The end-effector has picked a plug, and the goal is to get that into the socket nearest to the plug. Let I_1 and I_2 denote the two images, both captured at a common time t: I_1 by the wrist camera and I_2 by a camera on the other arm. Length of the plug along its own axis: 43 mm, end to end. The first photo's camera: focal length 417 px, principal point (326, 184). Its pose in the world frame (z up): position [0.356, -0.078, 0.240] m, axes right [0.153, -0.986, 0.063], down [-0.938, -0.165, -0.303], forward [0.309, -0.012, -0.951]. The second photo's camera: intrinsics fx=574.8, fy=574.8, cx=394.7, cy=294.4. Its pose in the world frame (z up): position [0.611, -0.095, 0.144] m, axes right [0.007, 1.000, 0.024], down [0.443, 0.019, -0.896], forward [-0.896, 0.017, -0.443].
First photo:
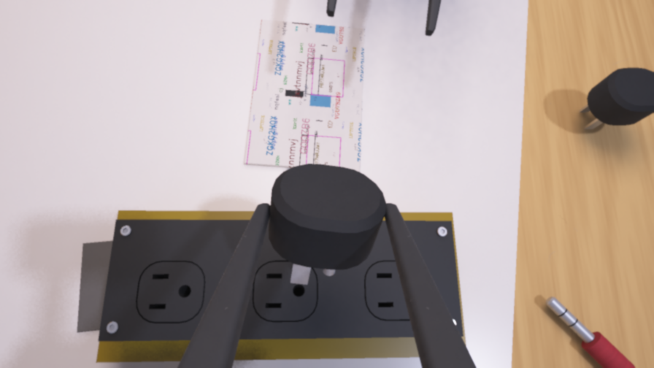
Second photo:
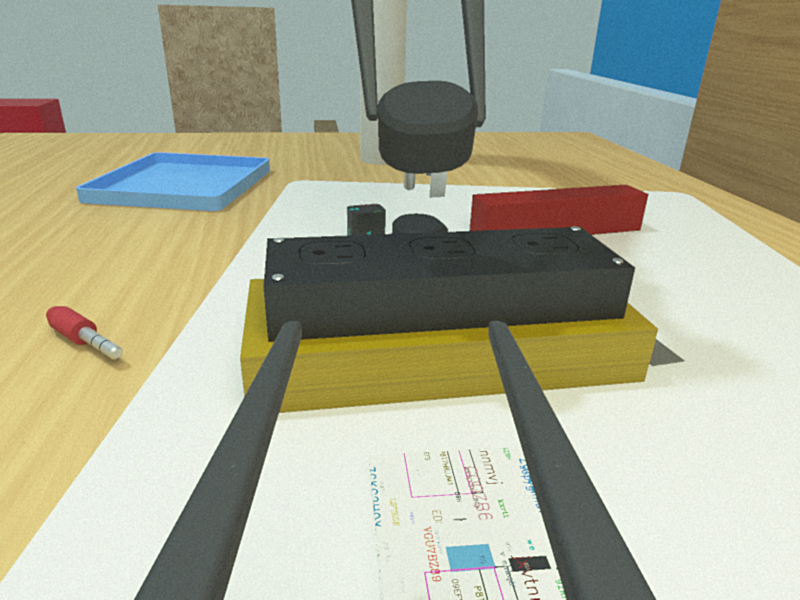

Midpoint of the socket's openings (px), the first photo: (285, 290)
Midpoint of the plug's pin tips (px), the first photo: (313, 269)
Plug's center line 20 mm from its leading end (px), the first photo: (320, 236)
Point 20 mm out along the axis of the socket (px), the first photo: (283, 287)
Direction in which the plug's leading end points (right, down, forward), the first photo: [-0.15, 0.72, 0.68]
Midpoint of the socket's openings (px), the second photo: (441, 247)
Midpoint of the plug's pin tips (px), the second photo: (423, 186)
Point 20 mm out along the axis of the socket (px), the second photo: (444, 205)
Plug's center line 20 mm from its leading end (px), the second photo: (425, 149)
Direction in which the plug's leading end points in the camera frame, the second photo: [0.00, 0.56, 0.83]
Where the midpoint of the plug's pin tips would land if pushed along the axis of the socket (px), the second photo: (420, 253)
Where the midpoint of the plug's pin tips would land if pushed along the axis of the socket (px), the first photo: (311, 277)

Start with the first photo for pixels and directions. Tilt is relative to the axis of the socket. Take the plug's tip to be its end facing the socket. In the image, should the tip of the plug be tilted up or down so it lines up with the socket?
up

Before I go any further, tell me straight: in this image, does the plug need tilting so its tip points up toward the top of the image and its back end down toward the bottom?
Yes

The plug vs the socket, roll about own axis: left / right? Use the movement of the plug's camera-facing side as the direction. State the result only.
Left

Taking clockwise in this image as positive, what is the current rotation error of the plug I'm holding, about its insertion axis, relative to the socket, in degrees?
+5°

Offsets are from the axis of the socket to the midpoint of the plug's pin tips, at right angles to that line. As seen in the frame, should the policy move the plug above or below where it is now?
Below

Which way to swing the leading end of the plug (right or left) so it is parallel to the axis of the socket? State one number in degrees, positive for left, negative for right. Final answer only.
-6

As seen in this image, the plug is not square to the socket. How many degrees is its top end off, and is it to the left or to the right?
6 degrees, to the right

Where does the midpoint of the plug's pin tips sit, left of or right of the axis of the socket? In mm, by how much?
11.4 mm right

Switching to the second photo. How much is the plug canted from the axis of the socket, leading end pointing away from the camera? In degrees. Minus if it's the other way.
29

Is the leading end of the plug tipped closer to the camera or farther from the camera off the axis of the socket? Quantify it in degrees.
29 degrees farther

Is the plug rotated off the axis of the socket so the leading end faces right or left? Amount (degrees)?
1 degree left
